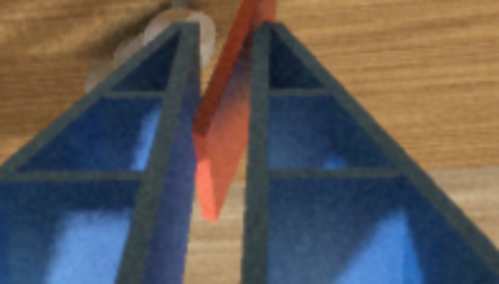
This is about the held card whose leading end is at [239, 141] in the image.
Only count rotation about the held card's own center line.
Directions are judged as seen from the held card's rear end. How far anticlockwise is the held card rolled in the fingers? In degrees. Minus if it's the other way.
-20
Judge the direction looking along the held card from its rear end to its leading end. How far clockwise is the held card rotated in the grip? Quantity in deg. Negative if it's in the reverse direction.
20
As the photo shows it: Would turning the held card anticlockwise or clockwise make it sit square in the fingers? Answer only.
Anticlockwise
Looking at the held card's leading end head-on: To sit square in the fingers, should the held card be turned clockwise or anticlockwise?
Clockwise
